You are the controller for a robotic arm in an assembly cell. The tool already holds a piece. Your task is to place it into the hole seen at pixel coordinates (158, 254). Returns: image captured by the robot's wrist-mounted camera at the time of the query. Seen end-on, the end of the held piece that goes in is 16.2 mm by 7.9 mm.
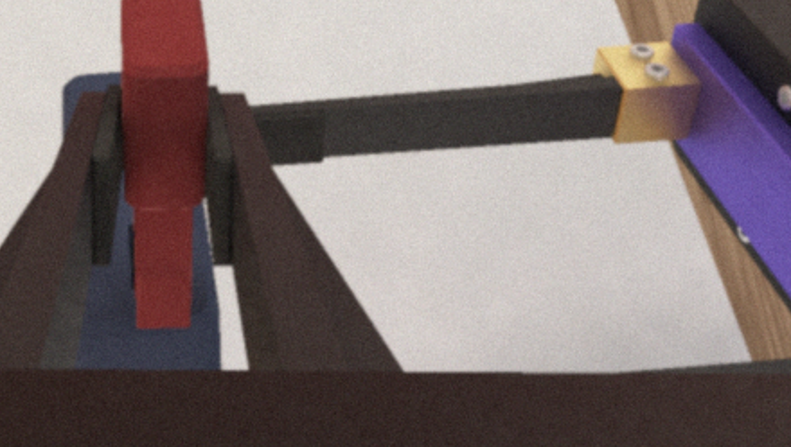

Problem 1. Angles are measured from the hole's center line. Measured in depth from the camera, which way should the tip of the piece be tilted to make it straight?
Toward the camera
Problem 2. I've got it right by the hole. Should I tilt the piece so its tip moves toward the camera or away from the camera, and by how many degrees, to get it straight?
Tip toward the camera, 3°
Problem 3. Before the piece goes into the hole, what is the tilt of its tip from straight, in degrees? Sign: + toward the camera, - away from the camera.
-3°
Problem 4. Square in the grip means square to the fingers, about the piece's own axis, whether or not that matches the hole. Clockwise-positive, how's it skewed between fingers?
-3°
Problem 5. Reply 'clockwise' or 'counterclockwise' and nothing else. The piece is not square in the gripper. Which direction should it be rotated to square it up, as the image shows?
clockwise
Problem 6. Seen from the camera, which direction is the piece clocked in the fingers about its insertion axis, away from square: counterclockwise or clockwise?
counterclockwise
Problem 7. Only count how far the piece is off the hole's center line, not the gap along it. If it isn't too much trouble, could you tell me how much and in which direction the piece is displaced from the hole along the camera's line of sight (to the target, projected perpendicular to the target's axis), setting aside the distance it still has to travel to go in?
12 mm toward the camera
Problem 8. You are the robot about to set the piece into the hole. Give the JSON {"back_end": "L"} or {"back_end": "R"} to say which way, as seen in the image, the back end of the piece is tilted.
{"back_end": "R"}
